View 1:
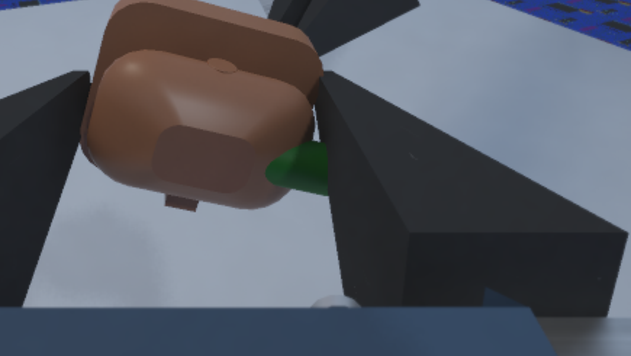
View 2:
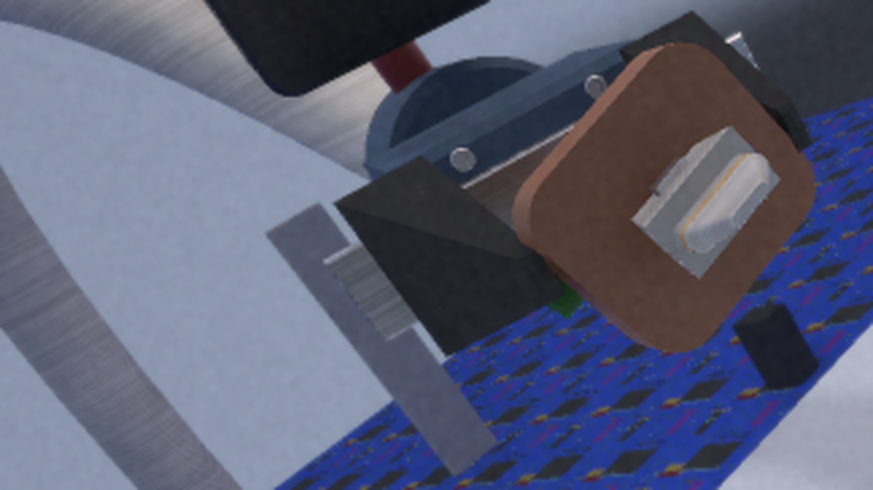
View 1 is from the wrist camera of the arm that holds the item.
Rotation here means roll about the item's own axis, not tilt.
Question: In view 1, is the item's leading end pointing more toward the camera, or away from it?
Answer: Away

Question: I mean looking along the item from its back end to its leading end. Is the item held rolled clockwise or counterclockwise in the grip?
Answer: Clockwise

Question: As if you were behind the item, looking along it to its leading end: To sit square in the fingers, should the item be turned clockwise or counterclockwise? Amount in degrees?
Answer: Counterclockwise, 17°

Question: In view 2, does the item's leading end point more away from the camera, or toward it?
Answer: Toward

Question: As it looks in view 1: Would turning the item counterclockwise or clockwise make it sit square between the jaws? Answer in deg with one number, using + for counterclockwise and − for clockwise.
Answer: 17
